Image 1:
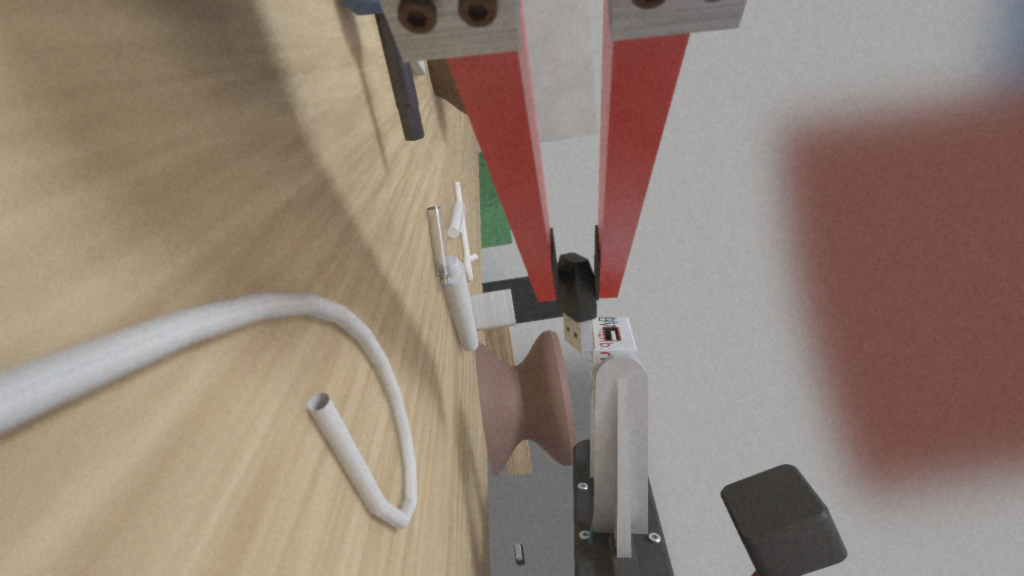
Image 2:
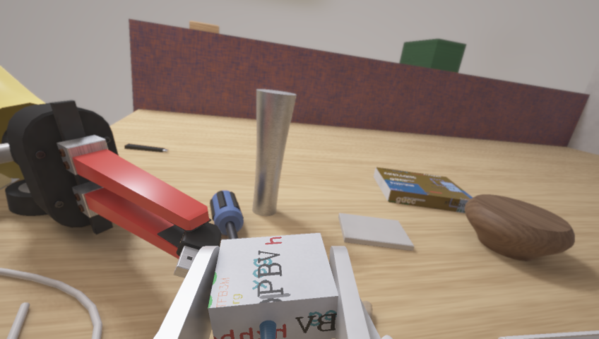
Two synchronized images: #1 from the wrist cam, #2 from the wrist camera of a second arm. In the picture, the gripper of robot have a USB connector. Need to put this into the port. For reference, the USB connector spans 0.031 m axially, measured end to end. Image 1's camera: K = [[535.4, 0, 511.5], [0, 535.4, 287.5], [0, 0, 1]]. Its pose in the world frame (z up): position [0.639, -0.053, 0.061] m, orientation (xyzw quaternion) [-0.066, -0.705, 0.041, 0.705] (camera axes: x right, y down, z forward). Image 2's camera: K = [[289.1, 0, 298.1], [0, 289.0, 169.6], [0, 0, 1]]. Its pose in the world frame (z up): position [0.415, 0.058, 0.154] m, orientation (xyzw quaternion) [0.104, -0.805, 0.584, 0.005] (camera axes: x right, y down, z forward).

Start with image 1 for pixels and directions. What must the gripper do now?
Swing the USB connector's back end 2° to the right, pivoting on its tip. Twist it 28° clockwise, as seen from its back end. Shift the USB connector 12 mm to the right and 28 mm further from the camera. Then slide it straight in.
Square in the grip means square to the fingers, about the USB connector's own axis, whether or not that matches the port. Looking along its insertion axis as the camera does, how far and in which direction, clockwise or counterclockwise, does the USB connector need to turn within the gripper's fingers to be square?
It needs to turn 28° clockwise in the fingers.
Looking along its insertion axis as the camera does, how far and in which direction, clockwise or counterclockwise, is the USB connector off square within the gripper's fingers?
It's 28° counterclockwise off square in the fingers.
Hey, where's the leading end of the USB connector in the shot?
[578, 345]
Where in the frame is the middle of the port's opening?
[611, 333]
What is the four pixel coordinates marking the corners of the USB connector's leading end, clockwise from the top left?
[564, 340], [575, 337], [593, 351], [581, 354]
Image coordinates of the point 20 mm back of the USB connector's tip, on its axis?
[575, 290]
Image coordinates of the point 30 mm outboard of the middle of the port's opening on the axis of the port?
[612, 259]
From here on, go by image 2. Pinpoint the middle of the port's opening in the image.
[266, 255]
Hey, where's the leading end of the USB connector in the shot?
[191, 275]
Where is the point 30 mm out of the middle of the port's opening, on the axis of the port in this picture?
[265, 206]
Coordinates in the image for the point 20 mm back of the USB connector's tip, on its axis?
[200, 241]
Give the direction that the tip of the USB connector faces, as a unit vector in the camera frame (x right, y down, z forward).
[0.14, 0.39, -0.91]
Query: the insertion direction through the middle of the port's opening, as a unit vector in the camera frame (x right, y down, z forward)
[0.11, 0.42, -0.90]
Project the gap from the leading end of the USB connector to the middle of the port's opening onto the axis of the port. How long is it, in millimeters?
8 mm
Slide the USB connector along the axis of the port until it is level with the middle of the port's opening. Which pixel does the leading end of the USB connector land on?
[186, 292]
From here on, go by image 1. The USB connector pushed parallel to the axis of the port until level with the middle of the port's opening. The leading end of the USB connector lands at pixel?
[578, 366]
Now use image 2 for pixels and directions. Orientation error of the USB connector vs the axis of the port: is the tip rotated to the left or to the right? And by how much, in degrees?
1° right
